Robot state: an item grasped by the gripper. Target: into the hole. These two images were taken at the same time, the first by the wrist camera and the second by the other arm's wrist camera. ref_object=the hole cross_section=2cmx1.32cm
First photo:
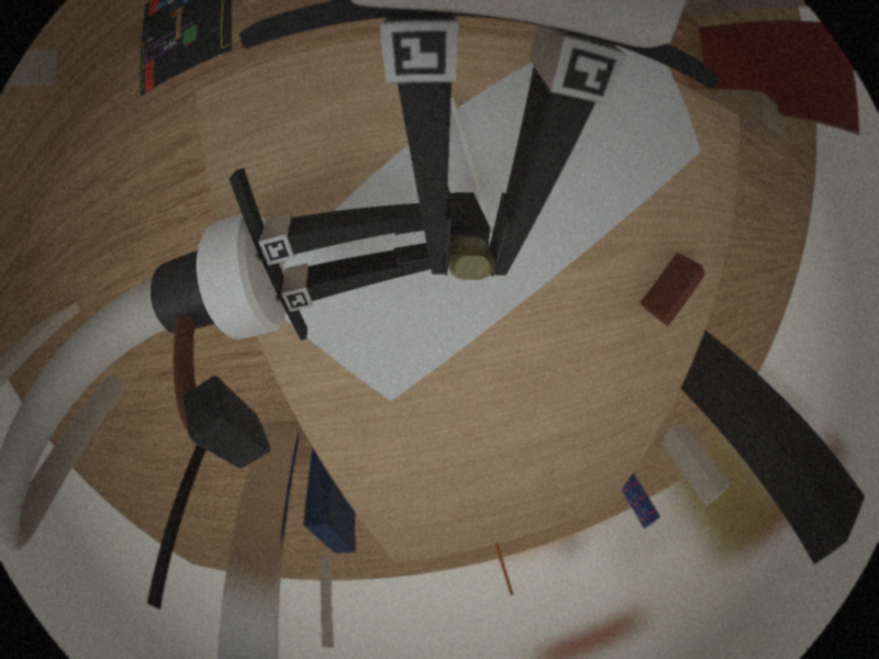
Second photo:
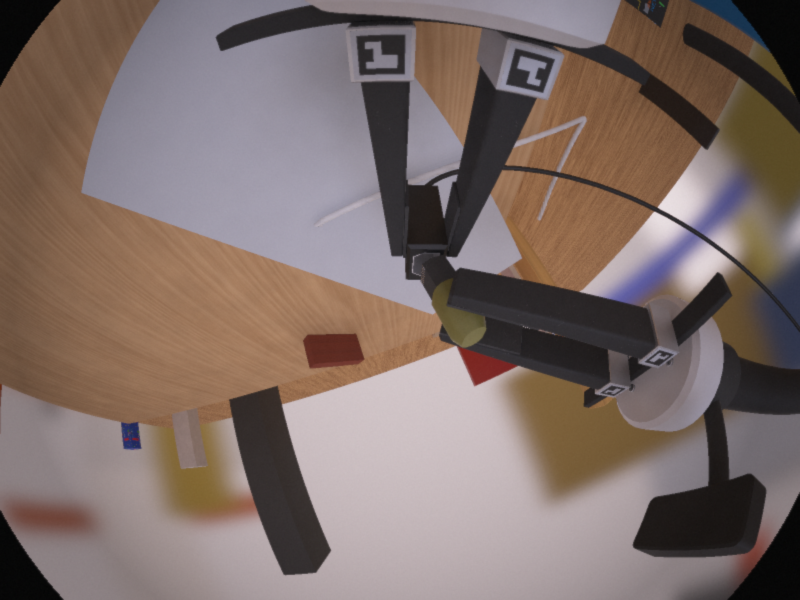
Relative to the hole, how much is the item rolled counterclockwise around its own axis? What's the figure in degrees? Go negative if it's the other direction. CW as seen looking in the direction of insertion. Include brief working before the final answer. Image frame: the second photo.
Across its tip, its midline runs from [421, 272] to [441, 267]
Matched to the hole, that would run from [421, 272] to [441, 266]
So it's rolled about 1° clockwise
So: -1
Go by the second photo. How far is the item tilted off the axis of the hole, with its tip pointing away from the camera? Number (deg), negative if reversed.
+4
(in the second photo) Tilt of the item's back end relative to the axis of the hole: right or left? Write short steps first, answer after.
Tip at [431, 269]
30 mm back along its center line: [458, 311]
If it were straight, that would be at [435, 319]
The difference has a component of 22.9 px right
At about 2.05 px/mm, that's 22.9 / 2.05 = 11.2 mm
Its back end leans asin(11.2 / 30) = 22° that way, so its tip points left
So: right
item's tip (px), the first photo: [465, 244]
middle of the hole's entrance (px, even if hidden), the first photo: [464, 245]
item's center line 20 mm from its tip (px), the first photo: [468, 253]
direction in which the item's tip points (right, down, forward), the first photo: [0.02, -0.49, 0.87]
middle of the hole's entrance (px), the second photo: [425, 264]
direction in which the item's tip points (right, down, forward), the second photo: [-0.36, -0.73, 0.58]
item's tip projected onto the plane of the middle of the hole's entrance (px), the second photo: [431, 264]
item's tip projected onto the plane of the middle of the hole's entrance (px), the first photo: [464, 241]
